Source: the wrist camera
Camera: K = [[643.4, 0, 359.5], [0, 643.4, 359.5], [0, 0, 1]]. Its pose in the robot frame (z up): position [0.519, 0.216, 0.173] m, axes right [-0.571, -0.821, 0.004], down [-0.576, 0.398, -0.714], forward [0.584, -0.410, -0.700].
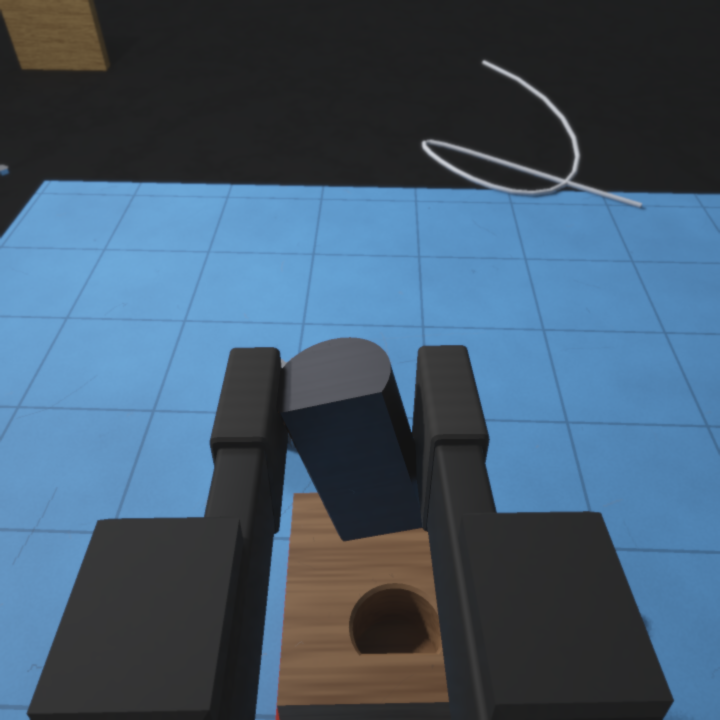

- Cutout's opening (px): x=397, y=626
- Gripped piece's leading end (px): x=382, y=510
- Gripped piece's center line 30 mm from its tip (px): x=341, y=405
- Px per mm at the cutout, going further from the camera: 4.1
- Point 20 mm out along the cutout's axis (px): x=400, y=575
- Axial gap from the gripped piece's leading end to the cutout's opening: 37.0 mm
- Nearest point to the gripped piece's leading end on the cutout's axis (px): x=404, y=524
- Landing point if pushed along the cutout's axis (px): x=379, y=611
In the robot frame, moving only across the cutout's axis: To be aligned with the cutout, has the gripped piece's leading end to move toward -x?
Yes
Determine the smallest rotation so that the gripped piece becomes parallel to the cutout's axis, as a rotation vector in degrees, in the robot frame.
[14, -6, -2]
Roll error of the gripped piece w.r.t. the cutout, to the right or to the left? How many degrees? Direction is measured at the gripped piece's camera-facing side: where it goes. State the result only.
0°
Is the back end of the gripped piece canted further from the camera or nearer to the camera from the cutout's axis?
Nearer
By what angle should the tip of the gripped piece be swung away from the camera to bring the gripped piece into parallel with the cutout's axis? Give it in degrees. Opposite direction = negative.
-4
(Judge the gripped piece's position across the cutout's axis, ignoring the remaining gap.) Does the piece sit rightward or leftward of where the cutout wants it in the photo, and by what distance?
Leftward, 4.3 mm
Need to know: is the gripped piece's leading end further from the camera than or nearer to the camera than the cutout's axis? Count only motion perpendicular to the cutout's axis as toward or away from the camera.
Further
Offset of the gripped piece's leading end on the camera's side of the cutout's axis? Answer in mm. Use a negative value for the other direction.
-3.2
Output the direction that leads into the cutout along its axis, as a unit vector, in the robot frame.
[-0.09, 0.06, -0.99]
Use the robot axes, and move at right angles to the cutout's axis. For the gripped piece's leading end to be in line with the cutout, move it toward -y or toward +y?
-y
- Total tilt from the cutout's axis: 15°
